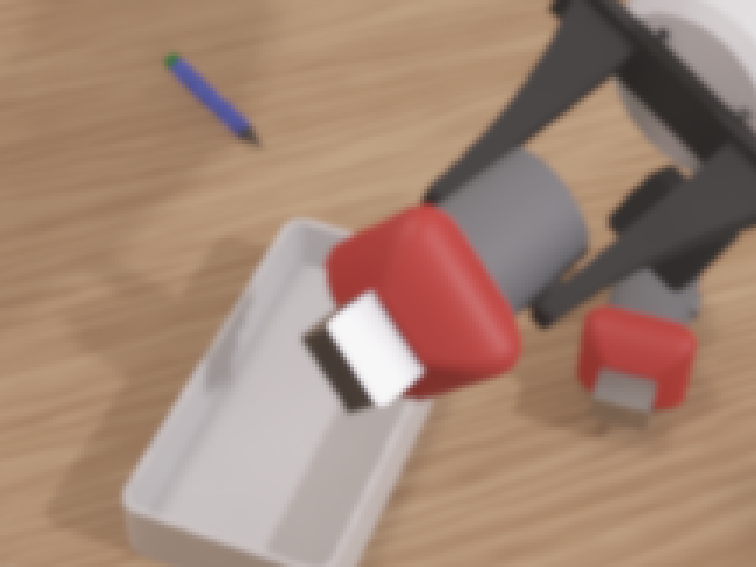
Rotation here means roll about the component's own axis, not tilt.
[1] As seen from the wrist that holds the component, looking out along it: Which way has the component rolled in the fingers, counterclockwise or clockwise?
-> counterclockwise
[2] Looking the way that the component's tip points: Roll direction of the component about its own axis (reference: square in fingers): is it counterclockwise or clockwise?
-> counterclockwise
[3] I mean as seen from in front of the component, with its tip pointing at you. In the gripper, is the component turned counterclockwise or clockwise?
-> clockwise
